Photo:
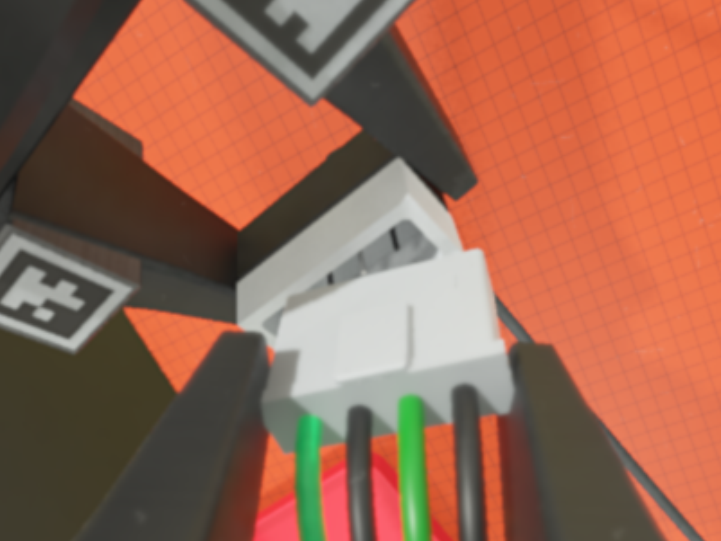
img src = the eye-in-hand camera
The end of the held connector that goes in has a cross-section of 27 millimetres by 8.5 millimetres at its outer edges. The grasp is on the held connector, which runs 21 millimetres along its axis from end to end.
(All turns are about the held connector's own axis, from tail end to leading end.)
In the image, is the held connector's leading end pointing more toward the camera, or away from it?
away
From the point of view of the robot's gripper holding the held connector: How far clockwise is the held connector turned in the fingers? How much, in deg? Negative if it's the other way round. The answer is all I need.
-19
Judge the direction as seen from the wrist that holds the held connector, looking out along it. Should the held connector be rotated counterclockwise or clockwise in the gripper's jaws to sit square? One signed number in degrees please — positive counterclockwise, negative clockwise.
-19
